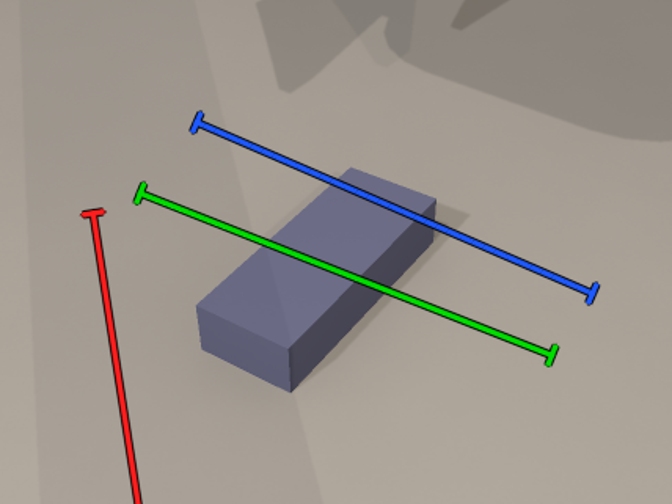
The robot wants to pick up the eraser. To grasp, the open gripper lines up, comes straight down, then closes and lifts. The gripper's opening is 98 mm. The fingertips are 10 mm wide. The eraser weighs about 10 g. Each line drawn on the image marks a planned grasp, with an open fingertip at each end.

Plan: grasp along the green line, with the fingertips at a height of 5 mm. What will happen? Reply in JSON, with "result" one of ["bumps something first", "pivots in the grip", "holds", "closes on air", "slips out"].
{"result": "holds"}
